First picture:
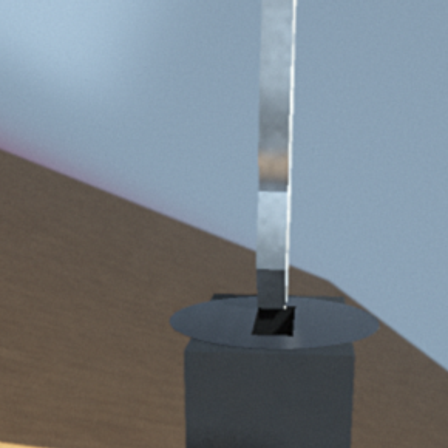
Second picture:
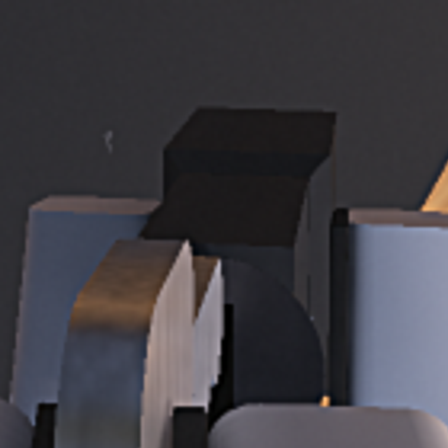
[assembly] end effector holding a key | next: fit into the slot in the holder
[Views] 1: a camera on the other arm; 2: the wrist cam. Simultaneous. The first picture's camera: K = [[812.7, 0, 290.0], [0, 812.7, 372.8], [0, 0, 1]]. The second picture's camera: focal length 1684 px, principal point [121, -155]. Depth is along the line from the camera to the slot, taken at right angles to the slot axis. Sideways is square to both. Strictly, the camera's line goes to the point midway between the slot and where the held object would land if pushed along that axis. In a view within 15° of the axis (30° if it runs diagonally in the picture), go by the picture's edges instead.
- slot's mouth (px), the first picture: [274, 320]
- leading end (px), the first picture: [272, 304]
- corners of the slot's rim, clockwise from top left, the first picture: [258, 305], [295, 306], [293, 337], [250, 336]
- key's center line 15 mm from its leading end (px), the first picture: [277, 65]
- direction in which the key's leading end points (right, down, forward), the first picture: [-0.03, 0.95, 0.31]
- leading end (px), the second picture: [207, 307]
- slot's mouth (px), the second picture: [211, 370]
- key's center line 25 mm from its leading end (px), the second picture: [157, 445]
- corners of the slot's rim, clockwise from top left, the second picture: [191, 301], [234, 304], [232, 439], [189, 436]
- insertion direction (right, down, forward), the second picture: [0.14, 0.03, 0.99]
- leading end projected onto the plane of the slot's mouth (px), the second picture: [207, 306]
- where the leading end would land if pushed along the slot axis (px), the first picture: [272, 306]
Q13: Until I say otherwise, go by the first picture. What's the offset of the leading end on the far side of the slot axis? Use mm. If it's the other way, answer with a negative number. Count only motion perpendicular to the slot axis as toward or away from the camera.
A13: +3.7
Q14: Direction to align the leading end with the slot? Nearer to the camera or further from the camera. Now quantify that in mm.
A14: nearer, 3.7 mm
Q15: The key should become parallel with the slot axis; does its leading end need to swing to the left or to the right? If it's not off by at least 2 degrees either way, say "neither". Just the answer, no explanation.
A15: neither
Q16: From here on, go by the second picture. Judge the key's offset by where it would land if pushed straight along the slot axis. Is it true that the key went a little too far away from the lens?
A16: No
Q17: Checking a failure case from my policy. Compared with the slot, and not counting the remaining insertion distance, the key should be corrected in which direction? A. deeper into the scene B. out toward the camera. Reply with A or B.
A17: A
